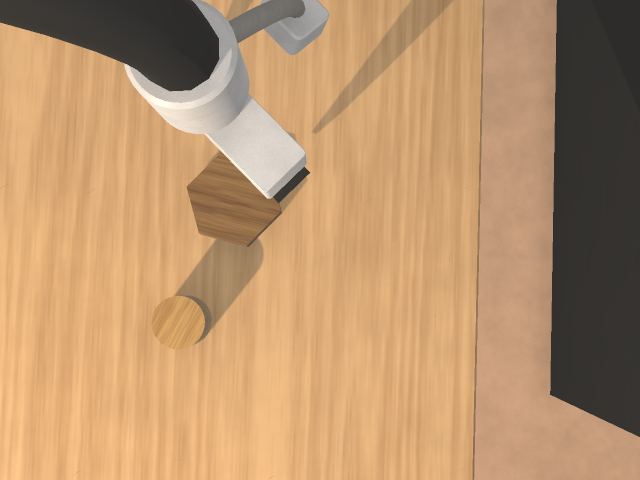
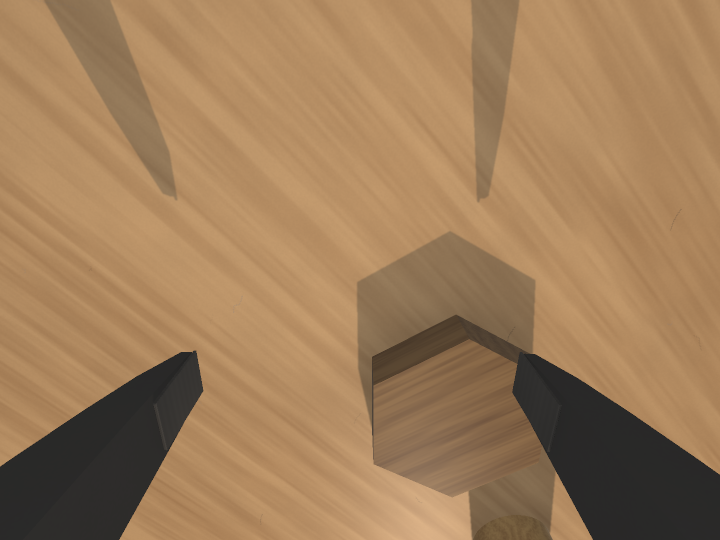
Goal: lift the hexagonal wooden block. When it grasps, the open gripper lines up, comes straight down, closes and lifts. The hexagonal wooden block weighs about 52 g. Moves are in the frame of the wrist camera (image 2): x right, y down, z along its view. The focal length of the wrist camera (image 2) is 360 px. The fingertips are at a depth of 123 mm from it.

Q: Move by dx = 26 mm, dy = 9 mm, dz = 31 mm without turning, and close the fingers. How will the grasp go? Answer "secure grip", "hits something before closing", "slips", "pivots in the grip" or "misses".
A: secure grip

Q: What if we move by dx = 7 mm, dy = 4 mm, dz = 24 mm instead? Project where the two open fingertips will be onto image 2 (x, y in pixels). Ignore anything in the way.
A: [243, 364] and [507, 365]

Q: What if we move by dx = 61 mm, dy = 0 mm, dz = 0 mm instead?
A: [380, 370] and [694, 372]

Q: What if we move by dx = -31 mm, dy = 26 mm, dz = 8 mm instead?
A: [125, 437] and [422, 439]

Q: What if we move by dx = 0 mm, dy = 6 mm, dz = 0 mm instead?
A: [200, 387] and [515, 388]

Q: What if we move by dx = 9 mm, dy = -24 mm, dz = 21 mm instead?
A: [245, 296] and [515, 298]
